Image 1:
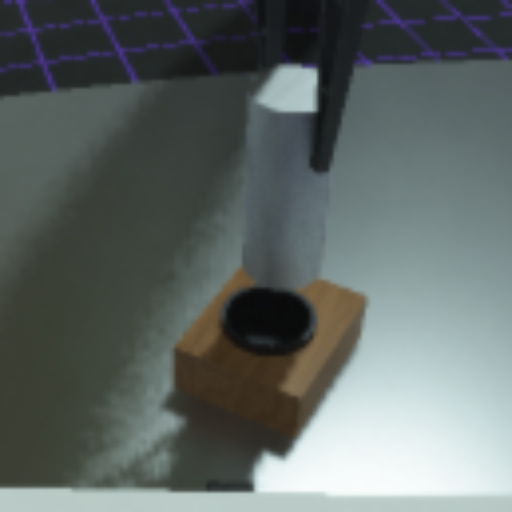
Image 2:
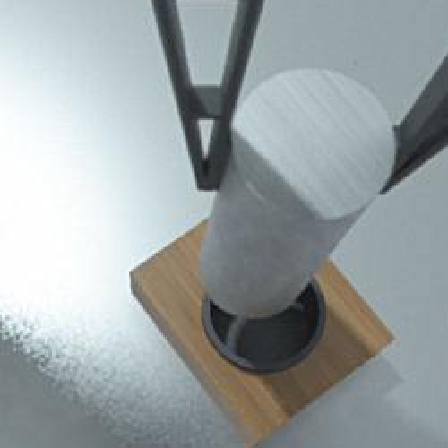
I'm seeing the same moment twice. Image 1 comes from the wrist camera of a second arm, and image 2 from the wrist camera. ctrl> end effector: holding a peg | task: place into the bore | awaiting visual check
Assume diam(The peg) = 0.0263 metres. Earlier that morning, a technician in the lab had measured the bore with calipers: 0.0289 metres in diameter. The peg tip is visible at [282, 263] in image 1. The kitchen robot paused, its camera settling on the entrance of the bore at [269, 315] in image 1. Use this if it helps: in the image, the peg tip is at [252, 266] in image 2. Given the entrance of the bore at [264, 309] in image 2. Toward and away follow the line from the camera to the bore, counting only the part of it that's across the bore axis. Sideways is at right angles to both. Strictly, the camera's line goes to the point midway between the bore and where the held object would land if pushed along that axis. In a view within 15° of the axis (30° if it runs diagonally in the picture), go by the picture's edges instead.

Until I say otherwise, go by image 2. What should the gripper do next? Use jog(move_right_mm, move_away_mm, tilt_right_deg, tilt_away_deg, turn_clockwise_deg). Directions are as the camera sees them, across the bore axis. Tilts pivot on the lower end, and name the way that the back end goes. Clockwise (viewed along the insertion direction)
jog(7.3, -3.7, -2, 1, 0)
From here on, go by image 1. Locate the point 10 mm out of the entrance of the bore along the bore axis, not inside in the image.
[271, 292]
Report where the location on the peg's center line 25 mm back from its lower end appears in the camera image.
[286, 202]
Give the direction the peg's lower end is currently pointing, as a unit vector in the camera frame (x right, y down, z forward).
[0.03, 0.67, 0.74]
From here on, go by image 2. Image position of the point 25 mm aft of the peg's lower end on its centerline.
[269, 230]
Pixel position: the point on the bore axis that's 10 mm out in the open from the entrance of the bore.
[270, 298]
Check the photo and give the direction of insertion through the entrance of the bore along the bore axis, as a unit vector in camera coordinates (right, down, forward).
[0.01, 0.24, 0.97]
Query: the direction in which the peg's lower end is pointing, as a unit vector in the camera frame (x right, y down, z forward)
[-0.01, 0.21, 0.98]
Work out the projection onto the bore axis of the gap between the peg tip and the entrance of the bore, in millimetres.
16.3
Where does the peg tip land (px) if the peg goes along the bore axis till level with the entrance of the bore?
[244, 286]
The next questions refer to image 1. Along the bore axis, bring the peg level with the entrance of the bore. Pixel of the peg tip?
[278, 301]
